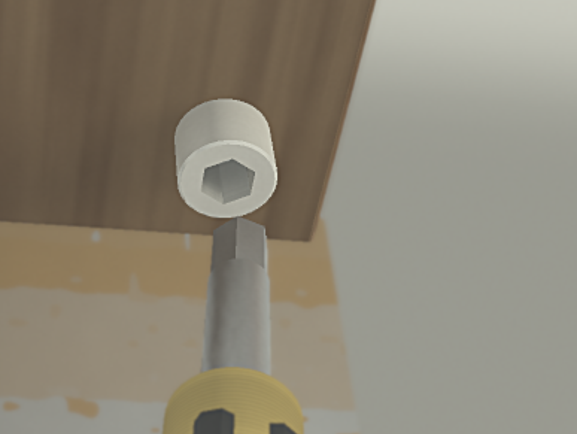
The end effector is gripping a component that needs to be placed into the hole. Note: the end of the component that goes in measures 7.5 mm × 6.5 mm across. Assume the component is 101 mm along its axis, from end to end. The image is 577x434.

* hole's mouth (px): (227, 181)
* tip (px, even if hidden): (240, 239)
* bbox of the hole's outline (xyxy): [200, 159, 254, 203]
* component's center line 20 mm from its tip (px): (236, 336)
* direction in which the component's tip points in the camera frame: [0.02, -0.46, 0.89]
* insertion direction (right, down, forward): [-0.09, -0.59, 0.80]
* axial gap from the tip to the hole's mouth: 15 mm
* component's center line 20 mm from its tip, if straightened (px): (255, 356)
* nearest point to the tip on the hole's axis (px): (237, 257)
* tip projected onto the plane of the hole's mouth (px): (230, 164)
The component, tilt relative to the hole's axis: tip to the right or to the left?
right
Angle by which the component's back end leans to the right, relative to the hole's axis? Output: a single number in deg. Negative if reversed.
-5.2
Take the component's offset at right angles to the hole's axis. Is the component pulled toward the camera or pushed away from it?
pulled
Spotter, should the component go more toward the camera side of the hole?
No
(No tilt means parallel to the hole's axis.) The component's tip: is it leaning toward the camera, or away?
away
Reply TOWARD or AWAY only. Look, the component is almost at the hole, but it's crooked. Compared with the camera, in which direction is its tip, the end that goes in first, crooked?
AWAY
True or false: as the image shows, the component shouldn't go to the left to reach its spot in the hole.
False
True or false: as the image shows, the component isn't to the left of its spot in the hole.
True
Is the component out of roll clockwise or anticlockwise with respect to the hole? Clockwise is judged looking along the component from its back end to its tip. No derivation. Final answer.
anticlockwise
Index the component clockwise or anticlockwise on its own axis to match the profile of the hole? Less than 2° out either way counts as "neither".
clockwise
